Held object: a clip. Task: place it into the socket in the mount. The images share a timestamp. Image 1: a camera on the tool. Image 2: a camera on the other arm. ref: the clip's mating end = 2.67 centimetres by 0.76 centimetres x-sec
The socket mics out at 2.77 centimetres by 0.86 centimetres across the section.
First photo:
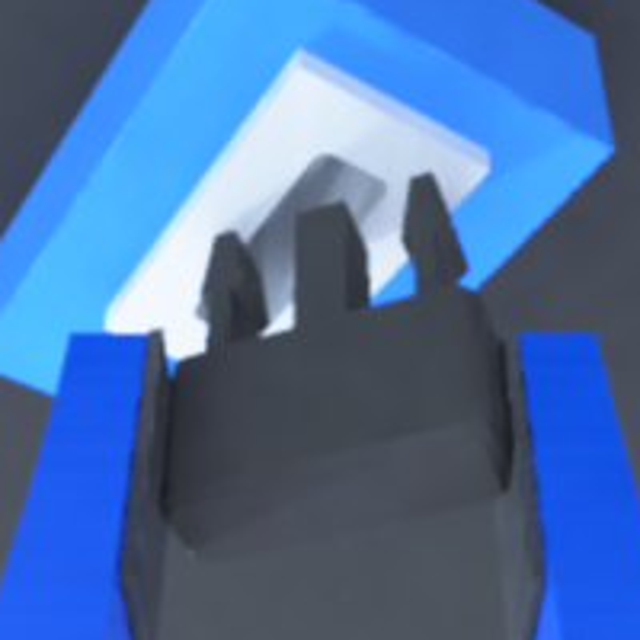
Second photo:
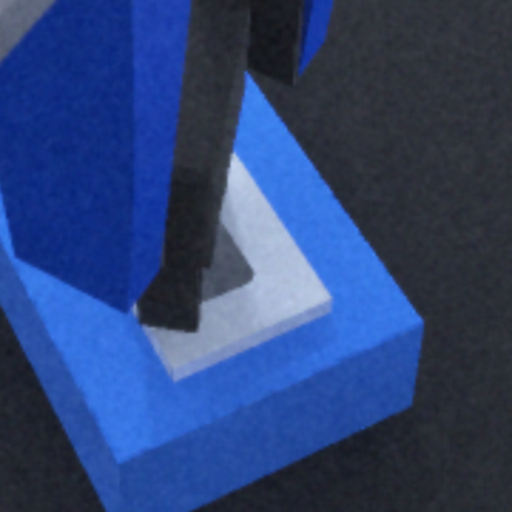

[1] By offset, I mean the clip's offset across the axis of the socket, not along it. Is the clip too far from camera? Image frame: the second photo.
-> No
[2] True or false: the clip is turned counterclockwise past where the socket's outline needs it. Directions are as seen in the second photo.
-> False
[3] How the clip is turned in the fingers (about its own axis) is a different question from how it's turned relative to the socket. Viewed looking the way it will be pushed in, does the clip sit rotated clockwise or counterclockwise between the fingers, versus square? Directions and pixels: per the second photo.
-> counterclockwise
